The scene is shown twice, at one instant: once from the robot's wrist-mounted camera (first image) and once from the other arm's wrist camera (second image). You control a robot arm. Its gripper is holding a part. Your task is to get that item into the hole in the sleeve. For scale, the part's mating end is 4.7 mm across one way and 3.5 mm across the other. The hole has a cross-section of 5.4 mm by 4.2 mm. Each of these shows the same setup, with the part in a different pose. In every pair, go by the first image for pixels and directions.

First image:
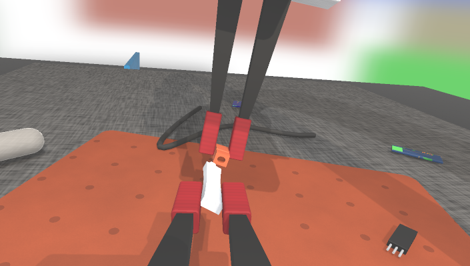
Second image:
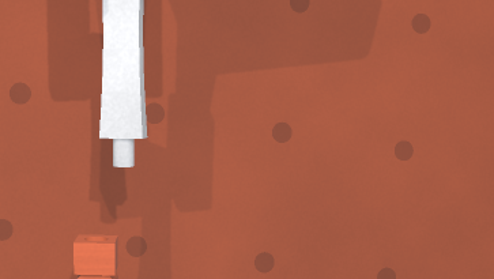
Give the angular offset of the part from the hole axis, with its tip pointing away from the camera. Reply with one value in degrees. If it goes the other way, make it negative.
0
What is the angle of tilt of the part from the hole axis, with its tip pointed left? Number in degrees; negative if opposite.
0
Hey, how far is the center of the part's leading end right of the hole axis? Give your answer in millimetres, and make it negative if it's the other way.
-6
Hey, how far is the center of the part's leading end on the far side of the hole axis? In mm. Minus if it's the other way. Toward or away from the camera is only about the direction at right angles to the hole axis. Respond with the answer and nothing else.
-2

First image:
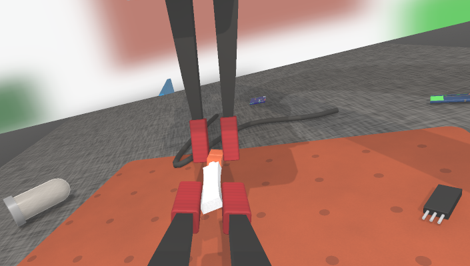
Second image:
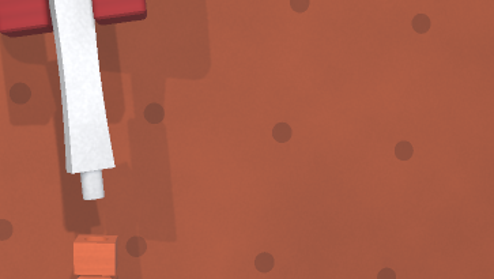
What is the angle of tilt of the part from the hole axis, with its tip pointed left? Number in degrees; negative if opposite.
6
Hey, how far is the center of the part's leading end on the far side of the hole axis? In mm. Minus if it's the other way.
-3

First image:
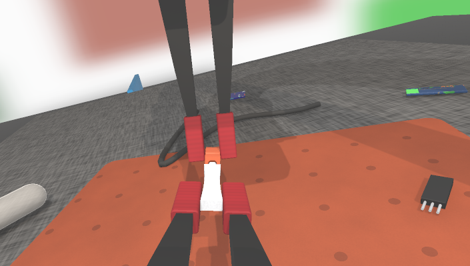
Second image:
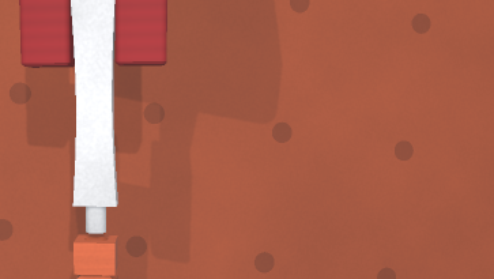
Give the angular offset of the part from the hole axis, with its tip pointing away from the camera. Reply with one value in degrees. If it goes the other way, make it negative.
0
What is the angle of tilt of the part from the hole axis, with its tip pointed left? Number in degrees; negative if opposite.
0
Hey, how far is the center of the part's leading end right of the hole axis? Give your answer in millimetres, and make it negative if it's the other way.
0
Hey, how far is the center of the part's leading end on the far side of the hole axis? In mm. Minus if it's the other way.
0
